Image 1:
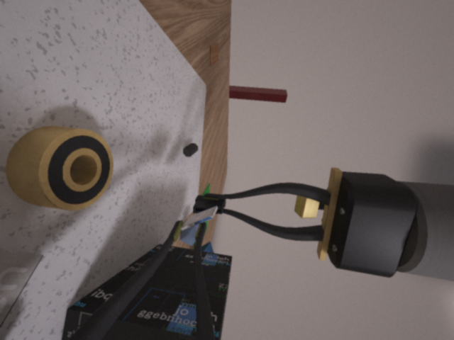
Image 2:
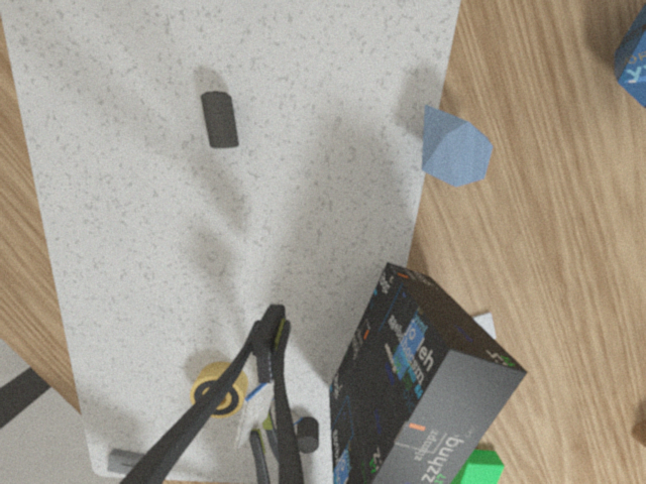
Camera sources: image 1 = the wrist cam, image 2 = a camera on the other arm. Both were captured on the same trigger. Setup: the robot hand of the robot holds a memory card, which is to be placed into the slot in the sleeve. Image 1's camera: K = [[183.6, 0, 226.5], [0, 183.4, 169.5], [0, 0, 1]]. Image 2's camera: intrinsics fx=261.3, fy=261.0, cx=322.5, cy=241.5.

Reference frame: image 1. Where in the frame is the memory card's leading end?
[204, 211]
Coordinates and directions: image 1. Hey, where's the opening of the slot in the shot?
[207, 210]
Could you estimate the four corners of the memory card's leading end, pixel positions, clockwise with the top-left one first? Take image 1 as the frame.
[191, 215], [216, 205], [217, 207], [192, 217]
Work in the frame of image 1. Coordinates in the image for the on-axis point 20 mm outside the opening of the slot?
[203, 222]
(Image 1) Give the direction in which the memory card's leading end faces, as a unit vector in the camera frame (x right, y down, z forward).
[0.05, -0.02, 1.00]
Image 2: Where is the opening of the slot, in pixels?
[272, 362]
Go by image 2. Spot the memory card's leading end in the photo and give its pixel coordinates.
[262, 383]
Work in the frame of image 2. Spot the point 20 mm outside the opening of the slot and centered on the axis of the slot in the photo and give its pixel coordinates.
[275, 395]
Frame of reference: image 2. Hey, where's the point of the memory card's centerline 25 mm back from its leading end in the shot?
[253, 421]
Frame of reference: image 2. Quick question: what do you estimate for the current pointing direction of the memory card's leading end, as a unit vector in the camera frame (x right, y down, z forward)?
[0.25, -0.94, -0.22]
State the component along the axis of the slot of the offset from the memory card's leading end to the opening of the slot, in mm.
13 mm
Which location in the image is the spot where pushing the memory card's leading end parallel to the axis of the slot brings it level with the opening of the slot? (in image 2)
[260, 361]
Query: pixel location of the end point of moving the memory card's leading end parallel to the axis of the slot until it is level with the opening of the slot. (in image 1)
[207, 204]
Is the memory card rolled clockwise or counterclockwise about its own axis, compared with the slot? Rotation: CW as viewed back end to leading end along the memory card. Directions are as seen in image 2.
counterclockwise
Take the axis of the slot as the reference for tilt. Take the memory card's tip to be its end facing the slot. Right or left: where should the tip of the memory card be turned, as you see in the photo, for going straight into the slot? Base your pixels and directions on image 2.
left
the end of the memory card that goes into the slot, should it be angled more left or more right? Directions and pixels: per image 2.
left
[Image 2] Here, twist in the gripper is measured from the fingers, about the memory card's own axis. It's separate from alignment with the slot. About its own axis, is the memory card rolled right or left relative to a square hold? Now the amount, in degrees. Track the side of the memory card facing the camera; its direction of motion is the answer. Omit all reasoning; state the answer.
left, 23°
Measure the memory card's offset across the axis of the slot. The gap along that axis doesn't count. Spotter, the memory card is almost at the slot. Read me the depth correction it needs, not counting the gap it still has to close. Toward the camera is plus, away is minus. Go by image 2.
+2 mm
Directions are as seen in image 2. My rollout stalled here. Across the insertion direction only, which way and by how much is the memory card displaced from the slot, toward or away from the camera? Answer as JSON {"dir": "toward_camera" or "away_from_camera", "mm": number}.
{"dir": "away_from_camera", "mm": 2}
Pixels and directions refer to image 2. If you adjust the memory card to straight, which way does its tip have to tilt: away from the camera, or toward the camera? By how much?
Away from the camera, 4 degrees
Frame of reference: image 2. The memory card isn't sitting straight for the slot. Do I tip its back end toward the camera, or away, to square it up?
Toward
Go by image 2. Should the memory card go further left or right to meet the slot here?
right
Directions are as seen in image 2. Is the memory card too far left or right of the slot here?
left
